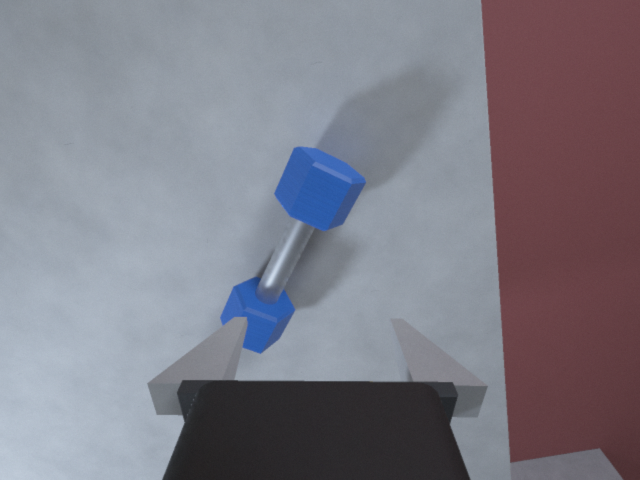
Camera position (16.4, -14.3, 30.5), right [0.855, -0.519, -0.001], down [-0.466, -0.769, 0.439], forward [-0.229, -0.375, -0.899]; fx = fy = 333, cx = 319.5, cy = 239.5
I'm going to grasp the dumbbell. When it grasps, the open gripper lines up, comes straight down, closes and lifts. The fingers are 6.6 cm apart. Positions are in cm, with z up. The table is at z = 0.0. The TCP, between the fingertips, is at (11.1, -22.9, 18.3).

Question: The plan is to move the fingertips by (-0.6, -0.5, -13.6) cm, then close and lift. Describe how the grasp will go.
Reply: It slips out of the fingers as they lift.

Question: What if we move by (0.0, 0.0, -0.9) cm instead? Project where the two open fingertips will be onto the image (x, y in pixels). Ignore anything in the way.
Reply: (250, 308) and (386, 310)

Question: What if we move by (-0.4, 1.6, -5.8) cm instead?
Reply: (244, 242) and (353, 243)

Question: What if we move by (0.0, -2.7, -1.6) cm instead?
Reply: (283, 335) and (405, 336)

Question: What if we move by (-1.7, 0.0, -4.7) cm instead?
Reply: (240, 281) and (349, 282)

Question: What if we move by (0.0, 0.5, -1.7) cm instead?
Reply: (247, 291) and (378, 292)

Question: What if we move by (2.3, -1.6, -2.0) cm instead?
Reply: (308, 298) and (434, 299)

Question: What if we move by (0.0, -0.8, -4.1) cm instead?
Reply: (269, 283) and (382, 284)

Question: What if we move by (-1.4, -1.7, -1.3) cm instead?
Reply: (250, 337) and (375, 338)
